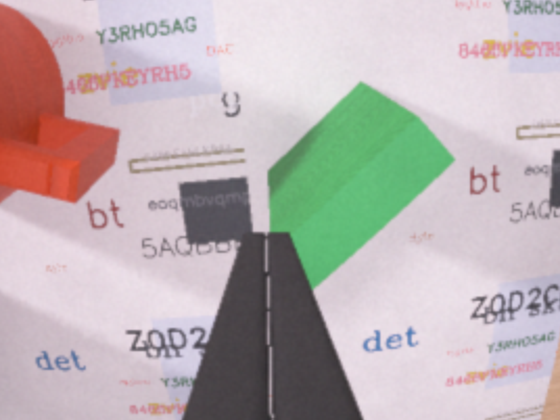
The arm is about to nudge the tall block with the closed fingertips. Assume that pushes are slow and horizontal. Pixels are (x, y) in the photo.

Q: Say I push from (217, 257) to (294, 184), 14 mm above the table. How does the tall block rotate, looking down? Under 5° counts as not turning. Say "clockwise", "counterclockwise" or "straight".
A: straight
